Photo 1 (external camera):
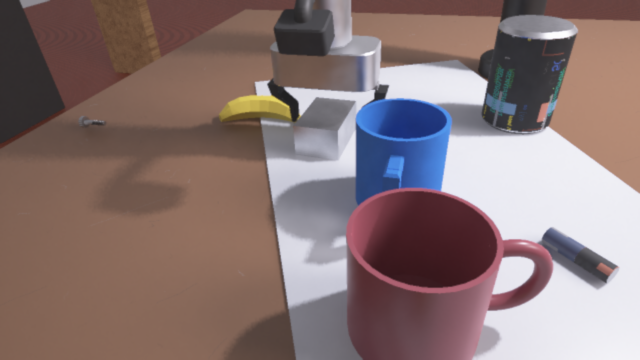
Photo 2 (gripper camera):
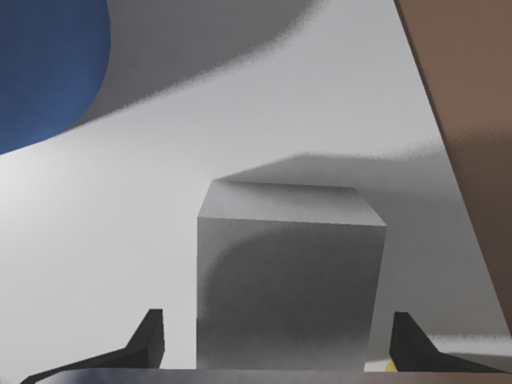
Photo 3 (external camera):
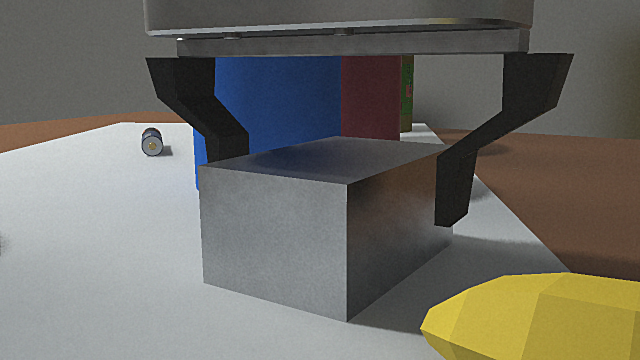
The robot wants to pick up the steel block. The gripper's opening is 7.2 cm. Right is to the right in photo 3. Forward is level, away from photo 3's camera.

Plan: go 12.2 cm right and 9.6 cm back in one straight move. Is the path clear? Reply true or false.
false
